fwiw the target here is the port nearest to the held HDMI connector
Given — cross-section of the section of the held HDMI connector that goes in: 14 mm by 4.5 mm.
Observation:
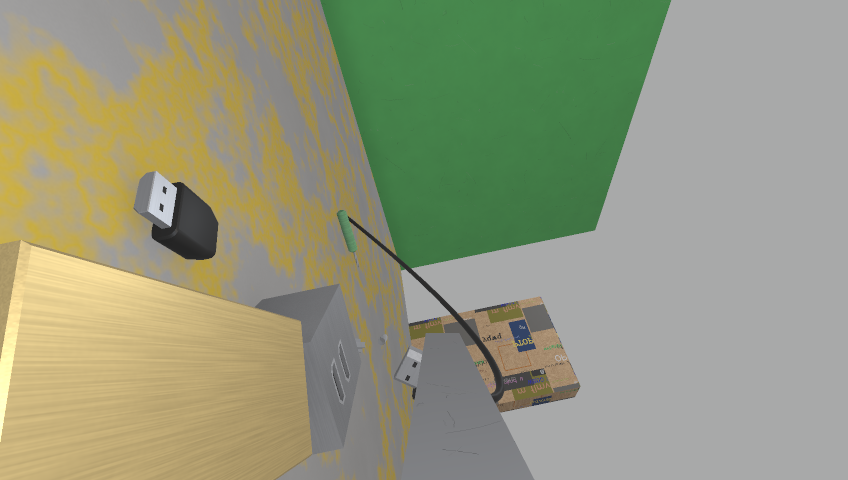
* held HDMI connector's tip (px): (401, 363)
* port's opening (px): (337, 383)
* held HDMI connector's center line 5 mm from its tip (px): (413, 368)
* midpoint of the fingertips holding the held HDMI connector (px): (442, 374)
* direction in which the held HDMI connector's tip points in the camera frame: [-0.90, -0.43, -0.06]
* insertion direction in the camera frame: [-0.98, 0.20, 0.00]
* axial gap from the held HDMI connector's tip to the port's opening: 24.0 mm
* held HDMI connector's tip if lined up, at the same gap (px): (402, 369)
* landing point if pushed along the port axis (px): (337, 376)

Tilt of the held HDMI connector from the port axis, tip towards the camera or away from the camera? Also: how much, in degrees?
towards, 16°

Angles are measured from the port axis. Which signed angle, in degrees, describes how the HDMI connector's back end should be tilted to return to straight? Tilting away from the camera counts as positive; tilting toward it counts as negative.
-16°

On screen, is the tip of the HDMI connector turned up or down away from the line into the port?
up

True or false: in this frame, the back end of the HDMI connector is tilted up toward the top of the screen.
False
